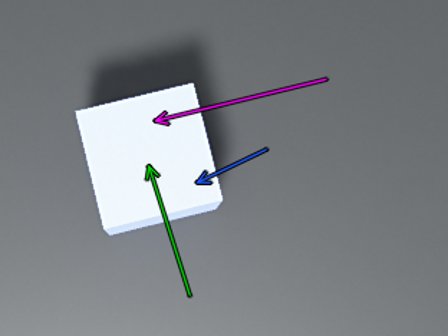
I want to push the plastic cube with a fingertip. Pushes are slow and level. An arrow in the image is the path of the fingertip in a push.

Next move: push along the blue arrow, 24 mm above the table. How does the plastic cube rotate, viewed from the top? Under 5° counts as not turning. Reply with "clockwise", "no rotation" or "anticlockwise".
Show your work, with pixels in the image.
The push goes from (266, 149) to (197, 182).
In the image, it goes mostly left.
The center of mass is at (149, 162).
The push's line passes below the center of mass.
Pushing left, below the center of mass, turns it clockwise.
Answer: clockwise
